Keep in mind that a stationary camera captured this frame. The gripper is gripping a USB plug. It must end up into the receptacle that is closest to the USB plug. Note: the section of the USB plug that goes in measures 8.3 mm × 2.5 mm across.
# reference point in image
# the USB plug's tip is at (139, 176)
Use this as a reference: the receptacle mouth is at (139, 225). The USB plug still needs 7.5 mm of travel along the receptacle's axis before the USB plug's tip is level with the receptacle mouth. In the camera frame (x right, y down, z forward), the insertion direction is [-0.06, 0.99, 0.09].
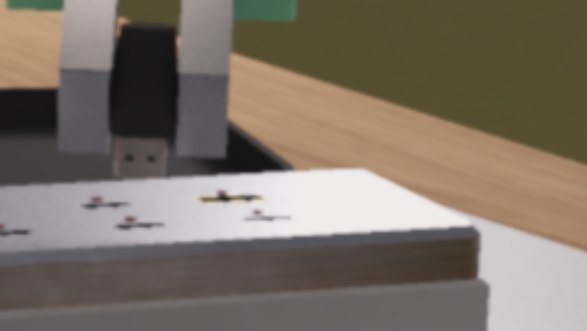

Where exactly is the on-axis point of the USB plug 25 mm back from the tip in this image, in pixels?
(148, 26)
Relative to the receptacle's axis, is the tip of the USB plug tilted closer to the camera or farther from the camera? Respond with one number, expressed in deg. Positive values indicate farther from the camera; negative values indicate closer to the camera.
+1.5
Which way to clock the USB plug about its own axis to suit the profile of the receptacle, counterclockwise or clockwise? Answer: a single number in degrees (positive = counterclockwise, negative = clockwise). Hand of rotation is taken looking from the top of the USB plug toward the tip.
+22.5
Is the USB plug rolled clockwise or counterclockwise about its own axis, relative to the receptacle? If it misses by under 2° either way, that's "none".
clockwise
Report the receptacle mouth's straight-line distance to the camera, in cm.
54.6 cm
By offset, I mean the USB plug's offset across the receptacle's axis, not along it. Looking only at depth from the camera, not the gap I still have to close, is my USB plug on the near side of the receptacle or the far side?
It's on the far side.
